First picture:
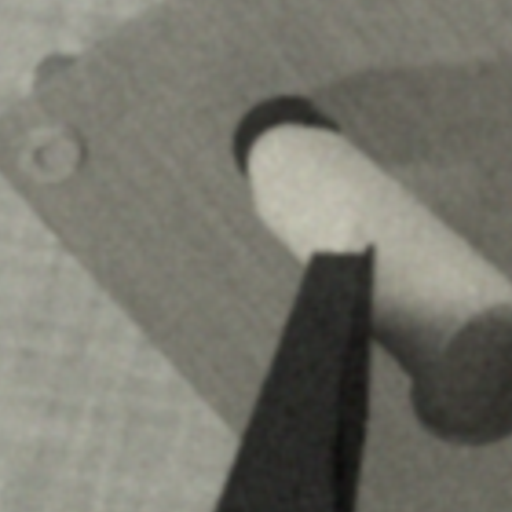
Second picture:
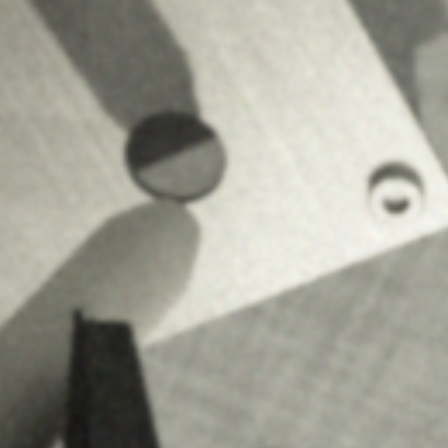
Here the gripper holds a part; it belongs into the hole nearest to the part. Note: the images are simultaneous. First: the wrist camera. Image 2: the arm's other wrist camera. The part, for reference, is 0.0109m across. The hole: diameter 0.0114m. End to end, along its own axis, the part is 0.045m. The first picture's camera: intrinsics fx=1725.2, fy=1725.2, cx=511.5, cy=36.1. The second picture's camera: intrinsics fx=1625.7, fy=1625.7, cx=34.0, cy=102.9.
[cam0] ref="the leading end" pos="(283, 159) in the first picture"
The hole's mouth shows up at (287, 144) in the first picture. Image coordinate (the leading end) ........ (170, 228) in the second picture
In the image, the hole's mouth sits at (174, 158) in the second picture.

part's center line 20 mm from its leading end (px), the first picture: (367, 239)
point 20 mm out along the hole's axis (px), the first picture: (304, 236)
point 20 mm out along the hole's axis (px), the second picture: (146, 250)
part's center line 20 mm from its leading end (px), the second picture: (79, 328)
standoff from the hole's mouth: 9.8 mm
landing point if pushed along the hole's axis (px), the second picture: (182, 184)
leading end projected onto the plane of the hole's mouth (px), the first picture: (275, 118)

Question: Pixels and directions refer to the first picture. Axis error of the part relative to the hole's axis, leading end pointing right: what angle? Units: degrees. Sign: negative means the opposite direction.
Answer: -17.2

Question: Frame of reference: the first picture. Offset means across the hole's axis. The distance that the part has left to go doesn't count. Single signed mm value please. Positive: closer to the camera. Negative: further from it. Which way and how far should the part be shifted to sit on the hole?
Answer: -3.2

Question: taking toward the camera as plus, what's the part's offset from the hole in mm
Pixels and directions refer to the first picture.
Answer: +3.2 mm

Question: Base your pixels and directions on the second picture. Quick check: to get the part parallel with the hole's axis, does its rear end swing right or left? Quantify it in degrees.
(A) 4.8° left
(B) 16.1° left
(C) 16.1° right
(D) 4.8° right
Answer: C

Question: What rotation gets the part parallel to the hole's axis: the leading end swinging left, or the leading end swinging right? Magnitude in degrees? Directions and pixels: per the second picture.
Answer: 16.1° left

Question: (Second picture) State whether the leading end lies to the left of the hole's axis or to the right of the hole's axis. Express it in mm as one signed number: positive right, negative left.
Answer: 1.6

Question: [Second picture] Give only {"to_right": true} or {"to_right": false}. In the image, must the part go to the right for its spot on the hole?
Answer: {"to_right": false}
